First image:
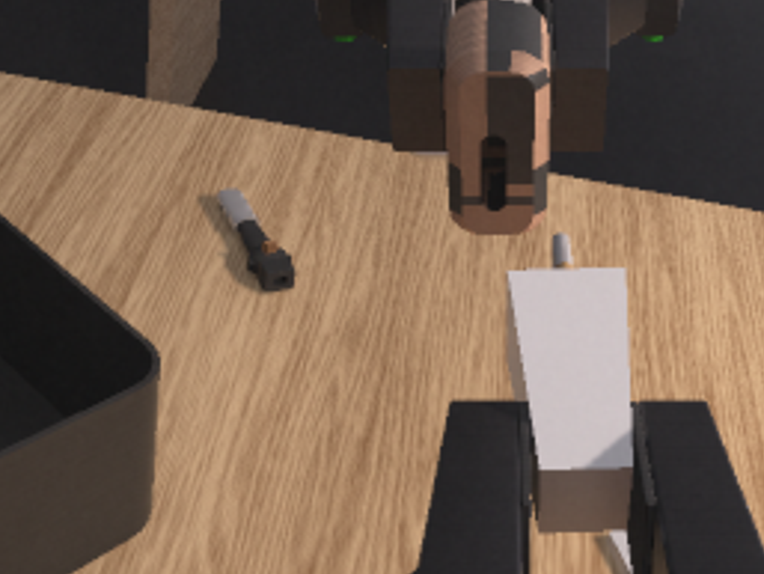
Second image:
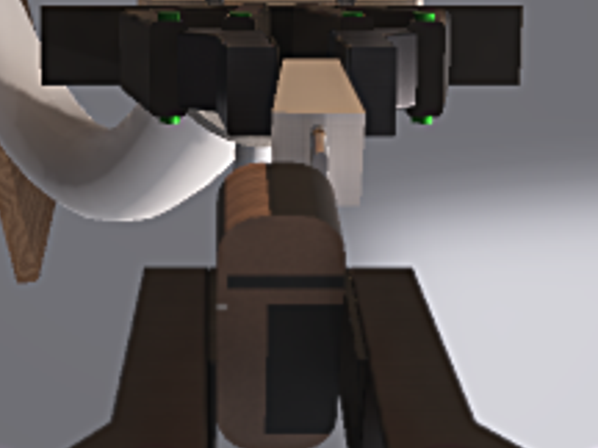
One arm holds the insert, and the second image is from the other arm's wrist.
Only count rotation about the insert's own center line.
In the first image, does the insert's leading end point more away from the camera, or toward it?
Away
